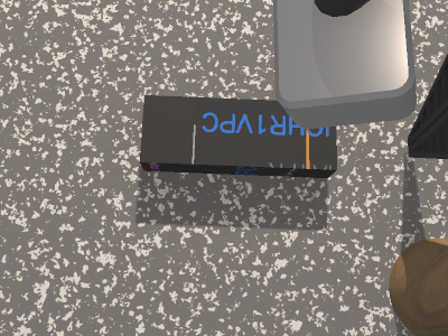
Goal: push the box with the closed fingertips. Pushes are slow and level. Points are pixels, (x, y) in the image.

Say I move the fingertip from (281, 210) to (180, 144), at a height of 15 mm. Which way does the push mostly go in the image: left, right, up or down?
left

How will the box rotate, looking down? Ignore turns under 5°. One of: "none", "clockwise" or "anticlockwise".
clockwise
